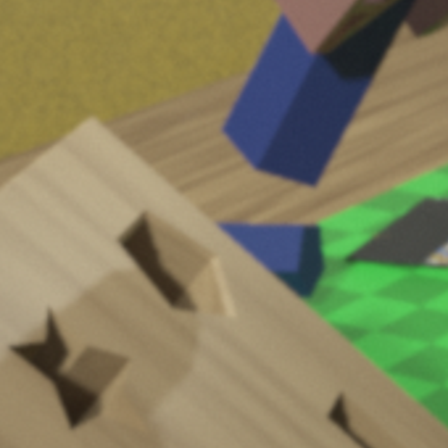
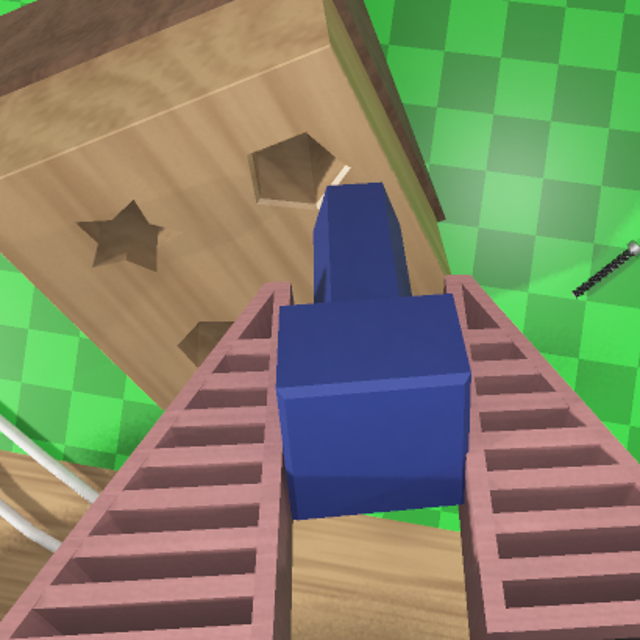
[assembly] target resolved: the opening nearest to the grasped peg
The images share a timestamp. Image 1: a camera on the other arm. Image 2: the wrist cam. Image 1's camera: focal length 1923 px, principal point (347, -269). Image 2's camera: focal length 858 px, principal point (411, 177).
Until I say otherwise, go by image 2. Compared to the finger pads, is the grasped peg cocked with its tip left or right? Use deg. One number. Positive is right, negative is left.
-2

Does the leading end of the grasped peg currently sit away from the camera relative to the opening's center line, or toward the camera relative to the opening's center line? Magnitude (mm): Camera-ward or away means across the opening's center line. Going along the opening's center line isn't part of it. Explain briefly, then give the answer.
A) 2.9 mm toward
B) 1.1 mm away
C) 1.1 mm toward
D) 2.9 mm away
Image 2: tip at (356, 215), opening at (296, 174)
Image 1: tip at (273, 154), opening at (178, 265)
Let g be the gap along the axis, d the offset away from image 2's camera, and s the offset to the right in image 2
s ≈ 10.6 mm
In image 2 it looks 9.0 mm out along the axis: 0.64 g + 0.77 d - 0.04 s = 9.0
In image 1 it looks 21.3 mm out along the axis: 0.89 g - 0.14 d + 0.44 s = 21.3
Solving: g = 18.2 mm, d = -2.9 mm
Answer: A

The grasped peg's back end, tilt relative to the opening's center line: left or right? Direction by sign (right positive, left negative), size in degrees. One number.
-3

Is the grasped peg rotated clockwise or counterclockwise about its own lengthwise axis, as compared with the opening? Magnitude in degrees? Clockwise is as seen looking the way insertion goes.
Clockwise, 20°

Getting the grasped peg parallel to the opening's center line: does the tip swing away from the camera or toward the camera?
Toward

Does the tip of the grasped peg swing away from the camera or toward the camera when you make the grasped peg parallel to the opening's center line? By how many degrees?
Toward, 11°
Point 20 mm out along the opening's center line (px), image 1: (258, 167)
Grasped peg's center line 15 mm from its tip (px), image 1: (317, 69)
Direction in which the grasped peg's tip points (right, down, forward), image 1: [-0.45, 0.88, 0.18]
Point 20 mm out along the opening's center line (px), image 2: (303, 241)
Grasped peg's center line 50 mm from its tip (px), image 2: (373, 407)
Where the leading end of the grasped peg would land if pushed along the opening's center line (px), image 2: (345, 156)
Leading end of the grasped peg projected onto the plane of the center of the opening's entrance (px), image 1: (202, 240)

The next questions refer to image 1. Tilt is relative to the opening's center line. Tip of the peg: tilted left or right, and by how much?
Right by 11°

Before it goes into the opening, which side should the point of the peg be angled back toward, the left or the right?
It should be angled back toward the left.
